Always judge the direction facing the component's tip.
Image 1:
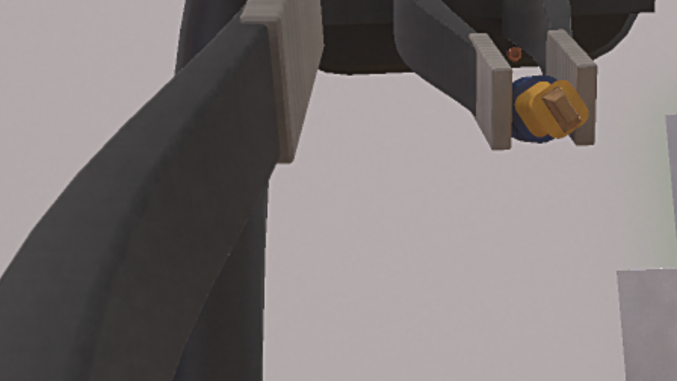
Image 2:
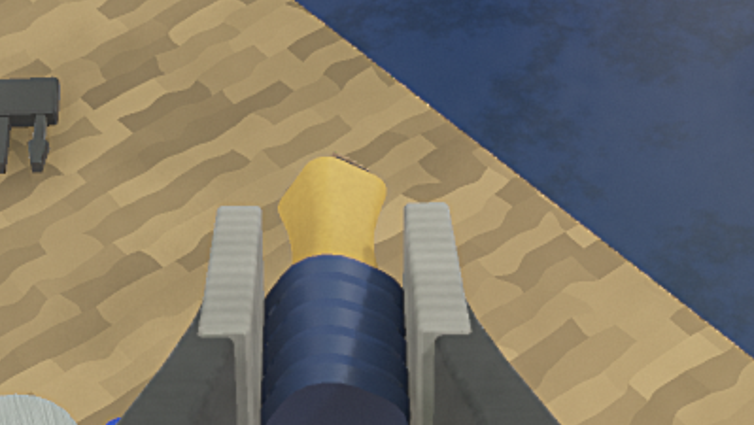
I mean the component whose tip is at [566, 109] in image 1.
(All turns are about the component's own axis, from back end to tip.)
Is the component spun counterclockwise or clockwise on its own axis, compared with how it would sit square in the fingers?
Counterclockwise
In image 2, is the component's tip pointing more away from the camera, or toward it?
Away
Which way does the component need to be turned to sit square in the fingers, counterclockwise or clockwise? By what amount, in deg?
Clockwise, 31°
